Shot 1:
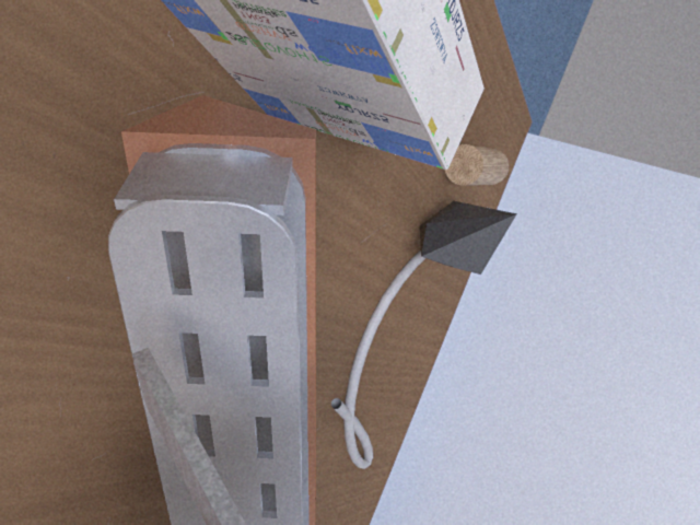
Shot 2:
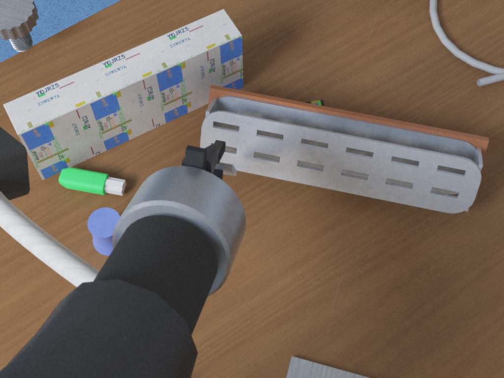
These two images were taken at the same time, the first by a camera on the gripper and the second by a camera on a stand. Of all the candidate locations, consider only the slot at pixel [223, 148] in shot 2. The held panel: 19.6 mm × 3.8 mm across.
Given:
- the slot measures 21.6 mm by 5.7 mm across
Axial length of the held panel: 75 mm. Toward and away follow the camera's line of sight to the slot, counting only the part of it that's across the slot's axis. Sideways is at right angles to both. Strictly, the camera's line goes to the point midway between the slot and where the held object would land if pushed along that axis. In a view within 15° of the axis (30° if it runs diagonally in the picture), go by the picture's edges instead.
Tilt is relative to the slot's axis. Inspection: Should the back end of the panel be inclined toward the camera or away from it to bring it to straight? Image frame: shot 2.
The back end should be inclined 35° away from the camera.

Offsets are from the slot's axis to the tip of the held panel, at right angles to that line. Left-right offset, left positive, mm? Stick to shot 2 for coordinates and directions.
-8.1 mm
